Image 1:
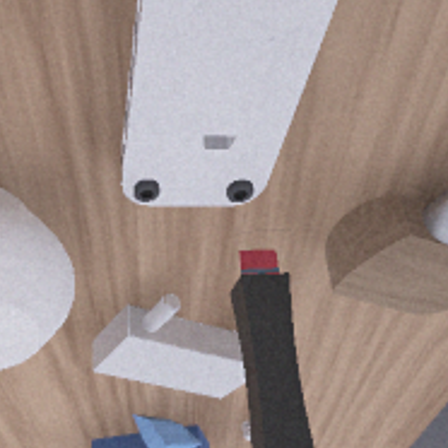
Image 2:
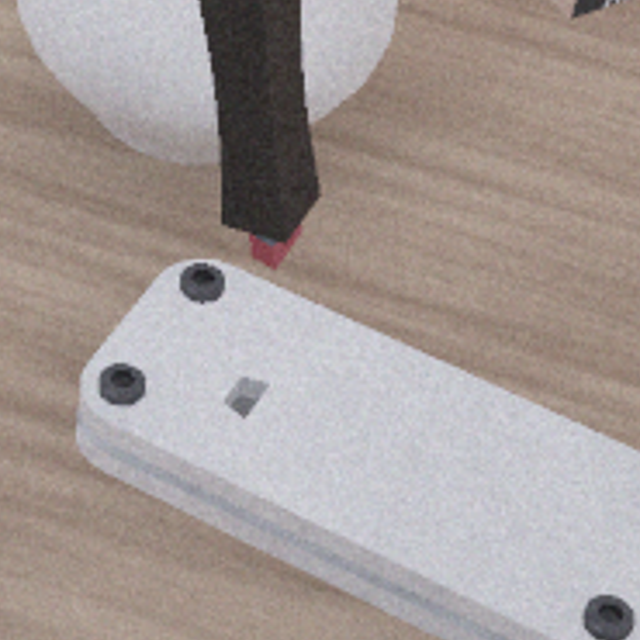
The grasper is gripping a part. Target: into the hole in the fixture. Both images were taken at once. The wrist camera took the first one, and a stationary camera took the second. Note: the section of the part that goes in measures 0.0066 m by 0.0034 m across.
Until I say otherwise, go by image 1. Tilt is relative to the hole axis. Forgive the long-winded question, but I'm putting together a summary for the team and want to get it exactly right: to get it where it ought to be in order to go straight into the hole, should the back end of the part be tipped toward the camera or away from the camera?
Toward
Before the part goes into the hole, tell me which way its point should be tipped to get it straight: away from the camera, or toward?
Away
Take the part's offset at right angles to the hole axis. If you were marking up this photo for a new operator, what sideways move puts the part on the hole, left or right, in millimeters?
Left, 3.9 mm
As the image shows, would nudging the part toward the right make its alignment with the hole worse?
Yes
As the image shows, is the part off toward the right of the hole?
Yes
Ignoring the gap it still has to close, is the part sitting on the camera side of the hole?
Yes
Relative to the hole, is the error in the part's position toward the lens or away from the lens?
Toward the lens
